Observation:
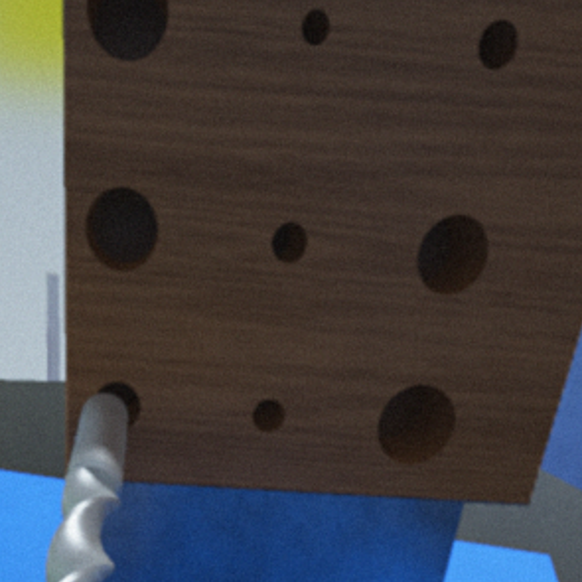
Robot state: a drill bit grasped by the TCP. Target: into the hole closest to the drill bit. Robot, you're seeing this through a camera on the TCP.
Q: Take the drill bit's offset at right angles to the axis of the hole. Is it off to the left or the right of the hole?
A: left
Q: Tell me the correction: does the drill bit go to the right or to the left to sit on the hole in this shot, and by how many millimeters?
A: To the right, 3.3 millimeters
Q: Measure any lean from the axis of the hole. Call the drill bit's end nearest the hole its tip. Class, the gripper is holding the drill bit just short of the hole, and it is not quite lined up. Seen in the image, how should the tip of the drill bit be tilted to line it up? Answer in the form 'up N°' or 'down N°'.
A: down 3.5°
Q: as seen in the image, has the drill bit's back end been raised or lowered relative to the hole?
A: it's been lowered.
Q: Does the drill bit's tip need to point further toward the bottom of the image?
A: Yes
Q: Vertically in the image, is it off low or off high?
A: Low
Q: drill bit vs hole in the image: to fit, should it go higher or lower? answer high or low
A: high
